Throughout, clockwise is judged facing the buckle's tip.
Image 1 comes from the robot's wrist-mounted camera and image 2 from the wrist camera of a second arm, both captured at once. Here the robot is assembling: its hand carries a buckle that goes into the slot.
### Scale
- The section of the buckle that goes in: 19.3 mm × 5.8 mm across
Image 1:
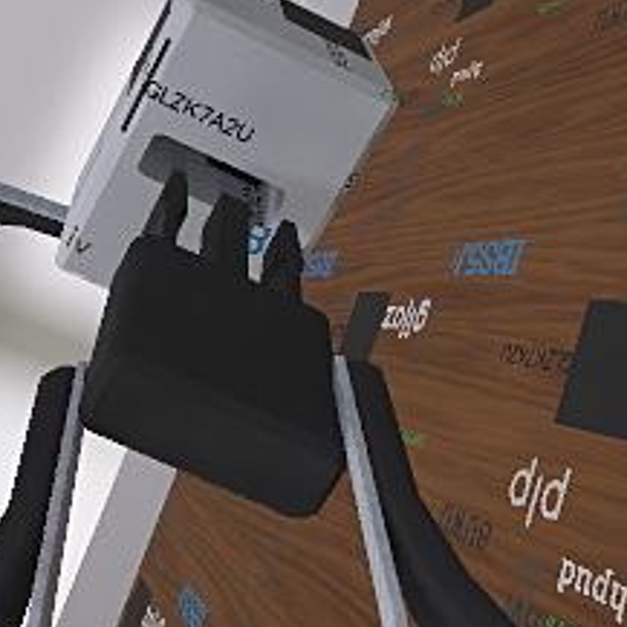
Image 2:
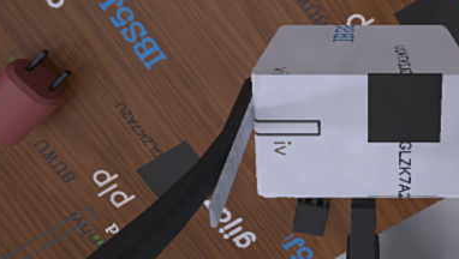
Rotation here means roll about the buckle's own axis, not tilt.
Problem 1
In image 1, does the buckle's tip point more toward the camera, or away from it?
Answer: away
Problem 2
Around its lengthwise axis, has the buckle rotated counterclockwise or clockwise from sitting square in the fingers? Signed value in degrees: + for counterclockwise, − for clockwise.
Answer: 27
